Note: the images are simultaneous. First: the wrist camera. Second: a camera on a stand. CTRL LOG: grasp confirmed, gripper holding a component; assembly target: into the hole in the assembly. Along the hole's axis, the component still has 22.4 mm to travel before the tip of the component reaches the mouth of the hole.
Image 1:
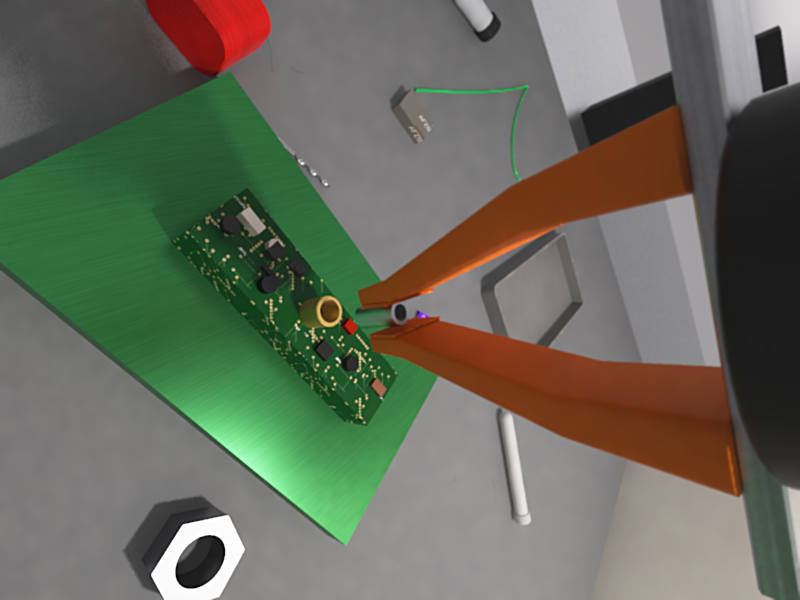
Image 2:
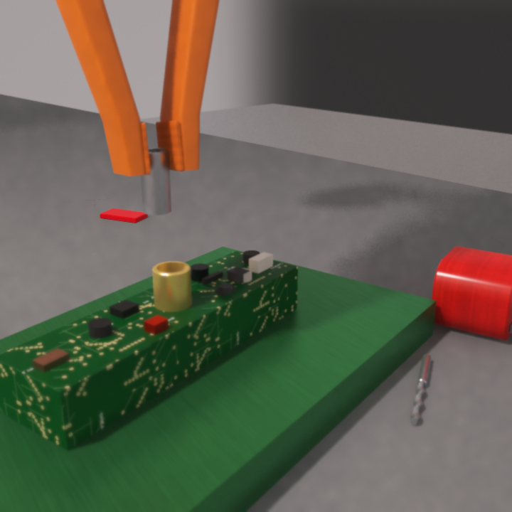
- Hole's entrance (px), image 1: (330, 311)
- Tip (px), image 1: (364, 316)
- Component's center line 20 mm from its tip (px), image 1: (397, 312)
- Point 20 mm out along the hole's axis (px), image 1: (357, 307)
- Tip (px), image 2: (157, 211)
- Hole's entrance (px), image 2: (171, 267)
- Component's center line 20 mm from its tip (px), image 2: (154, 155)
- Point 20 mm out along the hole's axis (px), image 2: (168, 215)
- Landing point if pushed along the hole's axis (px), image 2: (160, 269)
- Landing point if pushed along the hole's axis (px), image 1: (333, 319)
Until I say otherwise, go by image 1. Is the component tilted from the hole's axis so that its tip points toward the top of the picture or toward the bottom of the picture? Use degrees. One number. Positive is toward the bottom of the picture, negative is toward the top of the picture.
0
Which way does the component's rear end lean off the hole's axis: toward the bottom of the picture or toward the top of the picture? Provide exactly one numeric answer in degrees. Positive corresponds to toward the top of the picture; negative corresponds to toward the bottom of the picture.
0
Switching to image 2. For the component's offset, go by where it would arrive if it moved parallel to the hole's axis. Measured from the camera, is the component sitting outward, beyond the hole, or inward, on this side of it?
Inward
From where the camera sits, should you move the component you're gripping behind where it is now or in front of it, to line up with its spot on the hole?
Behind
